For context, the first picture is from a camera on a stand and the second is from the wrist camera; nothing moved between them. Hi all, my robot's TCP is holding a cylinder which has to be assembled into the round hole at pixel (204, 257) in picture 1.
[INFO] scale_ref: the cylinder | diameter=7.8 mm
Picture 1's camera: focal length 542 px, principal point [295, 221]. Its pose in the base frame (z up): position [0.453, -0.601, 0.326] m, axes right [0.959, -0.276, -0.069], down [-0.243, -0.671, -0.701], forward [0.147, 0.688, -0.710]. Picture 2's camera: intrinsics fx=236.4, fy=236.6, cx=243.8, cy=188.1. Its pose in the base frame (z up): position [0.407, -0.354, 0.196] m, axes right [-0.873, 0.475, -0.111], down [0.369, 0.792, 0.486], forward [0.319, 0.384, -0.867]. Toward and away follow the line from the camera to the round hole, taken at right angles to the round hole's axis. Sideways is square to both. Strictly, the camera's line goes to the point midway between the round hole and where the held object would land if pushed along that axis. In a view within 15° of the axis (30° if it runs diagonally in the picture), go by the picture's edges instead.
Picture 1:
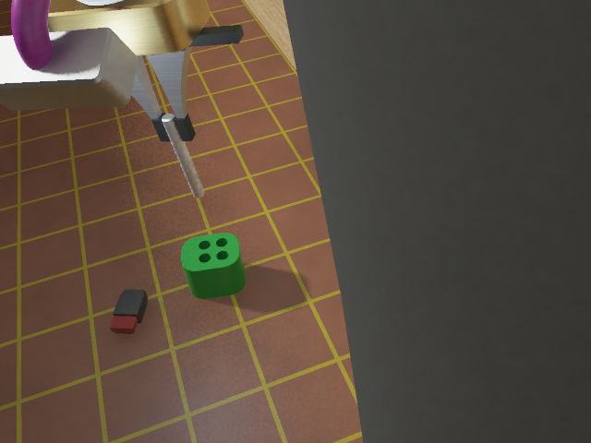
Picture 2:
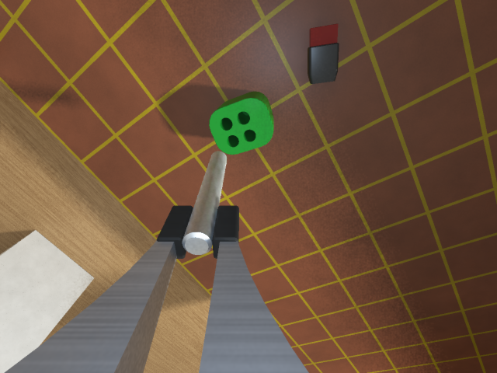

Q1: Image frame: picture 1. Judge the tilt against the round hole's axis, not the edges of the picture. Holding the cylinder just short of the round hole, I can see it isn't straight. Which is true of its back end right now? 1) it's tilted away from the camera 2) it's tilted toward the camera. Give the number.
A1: 1

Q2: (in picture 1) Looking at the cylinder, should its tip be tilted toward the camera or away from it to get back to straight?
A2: away

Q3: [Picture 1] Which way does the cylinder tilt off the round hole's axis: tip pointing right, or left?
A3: right

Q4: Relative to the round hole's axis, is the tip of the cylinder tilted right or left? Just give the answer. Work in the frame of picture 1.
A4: right

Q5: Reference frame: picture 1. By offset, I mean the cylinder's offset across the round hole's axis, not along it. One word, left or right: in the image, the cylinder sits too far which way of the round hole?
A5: right

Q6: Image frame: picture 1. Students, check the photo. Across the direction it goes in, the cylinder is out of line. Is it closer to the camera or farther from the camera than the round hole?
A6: Farther

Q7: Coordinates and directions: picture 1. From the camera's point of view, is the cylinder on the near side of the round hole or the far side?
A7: The far side.
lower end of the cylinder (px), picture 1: [199, 194]
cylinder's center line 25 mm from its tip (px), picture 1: [187, 165]
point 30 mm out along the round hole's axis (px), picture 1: [196, 229]
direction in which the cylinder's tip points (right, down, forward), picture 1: [0.18, 0.70, 0.69]
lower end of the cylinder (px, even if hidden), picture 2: [219, 158]
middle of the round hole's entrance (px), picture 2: [243, 118]
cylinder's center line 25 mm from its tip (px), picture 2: [213, 181]
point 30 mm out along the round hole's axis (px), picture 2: [237, 130]
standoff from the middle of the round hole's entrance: 56.9 mm
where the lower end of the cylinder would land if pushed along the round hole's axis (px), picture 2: [235, 127]
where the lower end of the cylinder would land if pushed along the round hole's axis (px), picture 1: [214, 252]
